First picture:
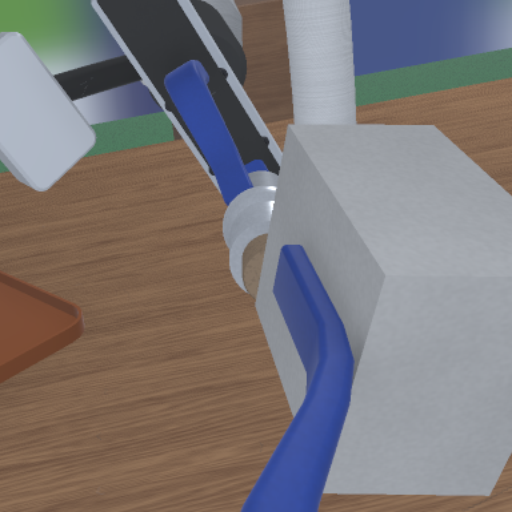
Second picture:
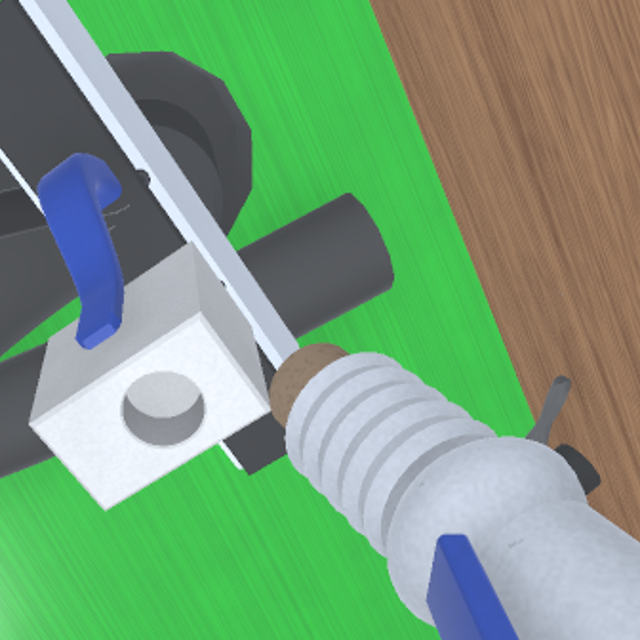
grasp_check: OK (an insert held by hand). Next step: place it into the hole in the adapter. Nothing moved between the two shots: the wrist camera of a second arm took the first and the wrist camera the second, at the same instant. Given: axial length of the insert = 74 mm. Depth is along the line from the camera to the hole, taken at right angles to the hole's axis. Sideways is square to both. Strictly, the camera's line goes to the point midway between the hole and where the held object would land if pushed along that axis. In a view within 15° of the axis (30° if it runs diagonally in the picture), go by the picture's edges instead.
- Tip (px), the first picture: [275, 277]
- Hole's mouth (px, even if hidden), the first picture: [331, 234]
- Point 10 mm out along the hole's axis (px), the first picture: [313, 203]
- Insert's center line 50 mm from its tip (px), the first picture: [264, 217]
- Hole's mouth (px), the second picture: [163, 410]
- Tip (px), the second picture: [310, 385]
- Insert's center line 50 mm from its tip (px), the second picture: [553, 593]
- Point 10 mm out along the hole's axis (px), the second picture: [164, 439]
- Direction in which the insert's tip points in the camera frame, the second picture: [-0.37, -0.48, 0.79]
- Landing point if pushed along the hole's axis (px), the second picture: [291, 328]
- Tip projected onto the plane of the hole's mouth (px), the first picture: [303, 346]
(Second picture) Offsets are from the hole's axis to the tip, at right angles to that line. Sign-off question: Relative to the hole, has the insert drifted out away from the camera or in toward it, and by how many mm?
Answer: In toward the camera, 11.0 mm
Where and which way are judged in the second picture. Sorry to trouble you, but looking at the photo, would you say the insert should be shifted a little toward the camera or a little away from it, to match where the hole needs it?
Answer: away
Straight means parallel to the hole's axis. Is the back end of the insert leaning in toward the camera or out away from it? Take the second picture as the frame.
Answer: away
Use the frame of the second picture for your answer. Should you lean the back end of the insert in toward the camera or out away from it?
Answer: toward
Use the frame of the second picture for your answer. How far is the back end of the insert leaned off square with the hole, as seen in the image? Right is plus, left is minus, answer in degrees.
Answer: 20°
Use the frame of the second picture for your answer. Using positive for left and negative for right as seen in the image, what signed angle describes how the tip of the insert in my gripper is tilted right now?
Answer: 20°
